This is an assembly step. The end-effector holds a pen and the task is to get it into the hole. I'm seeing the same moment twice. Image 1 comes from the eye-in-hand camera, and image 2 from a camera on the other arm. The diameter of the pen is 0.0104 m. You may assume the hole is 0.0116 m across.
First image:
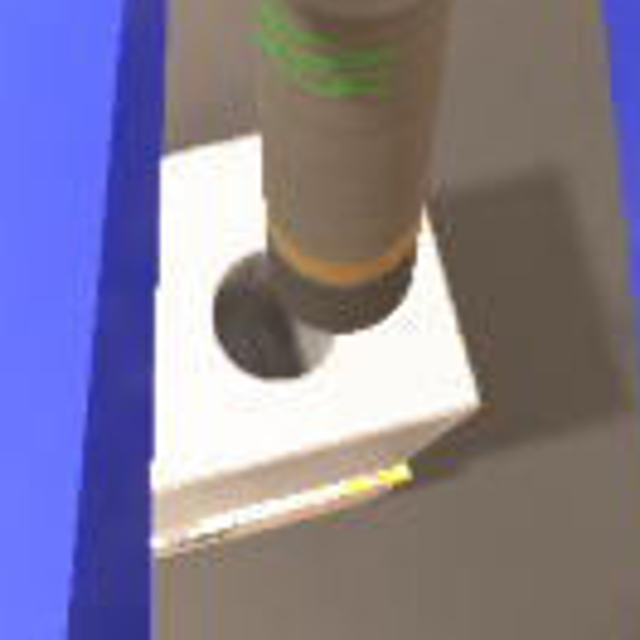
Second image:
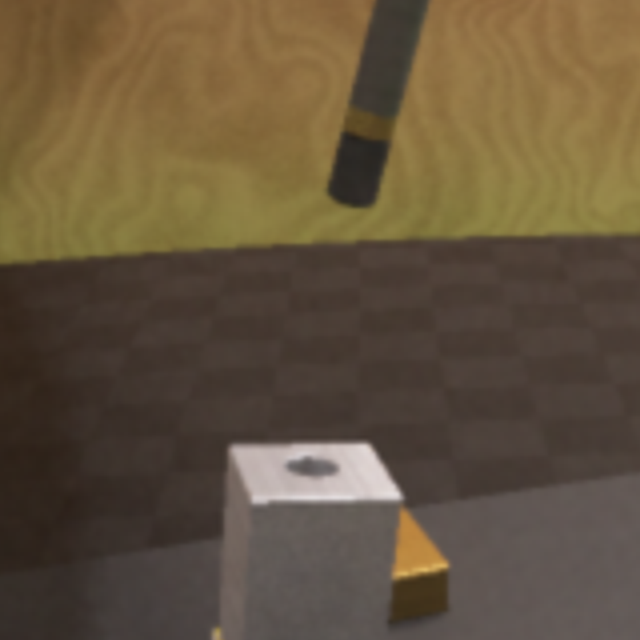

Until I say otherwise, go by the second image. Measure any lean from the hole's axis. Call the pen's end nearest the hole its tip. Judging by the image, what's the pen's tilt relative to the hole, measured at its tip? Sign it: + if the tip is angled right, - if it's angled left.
-8°
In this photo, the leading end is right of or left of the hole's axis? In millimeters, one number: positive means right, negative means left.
2.7
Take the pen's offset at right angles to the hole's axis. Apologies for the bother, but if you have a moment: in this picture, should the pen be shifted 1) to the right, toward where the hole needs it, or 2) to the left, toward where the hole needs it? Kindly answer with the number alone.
2
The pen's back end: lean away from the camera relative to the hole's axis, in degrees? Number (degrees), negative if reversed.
-4
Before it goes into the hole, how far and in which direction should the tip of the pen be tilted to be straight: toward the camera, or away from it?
4° toward the camera
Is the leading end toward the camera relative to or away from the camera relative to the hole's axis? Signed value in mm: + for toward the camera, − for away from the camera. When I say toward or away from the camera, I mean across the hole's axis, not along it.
-5.9
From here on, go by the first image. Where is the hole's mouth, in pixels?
(277, 313)
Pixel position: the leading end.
(341, 261)
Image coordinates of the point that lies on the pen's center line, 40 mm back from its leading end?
(349, 79)
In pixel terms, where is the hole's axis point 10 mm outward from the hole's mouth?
(291, 293)
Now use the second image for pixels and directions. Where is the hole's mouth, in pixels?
(311, 465)
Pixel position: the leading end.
(350, 201)
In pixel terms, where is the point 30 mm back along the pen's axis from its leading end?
(386, 60)
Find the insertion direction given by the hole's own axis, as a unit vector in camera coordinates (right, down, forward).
[-0.13, 0.87, 0.47]
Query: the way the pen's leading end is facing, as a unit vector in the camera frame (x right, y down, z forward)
[-0.27, 0.82, 0.50]
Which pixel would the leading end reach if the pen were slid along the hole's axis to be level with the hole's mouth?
(325, 456)
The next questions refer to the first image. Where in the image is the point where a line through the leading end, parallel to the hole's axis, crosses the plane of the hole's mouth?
(246, 382)
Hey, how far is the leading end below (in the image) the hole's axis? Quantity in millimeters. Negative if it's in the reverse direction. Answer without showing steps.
6.0
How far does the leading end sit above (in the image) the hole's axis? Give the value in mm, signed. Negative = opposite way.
-6.0
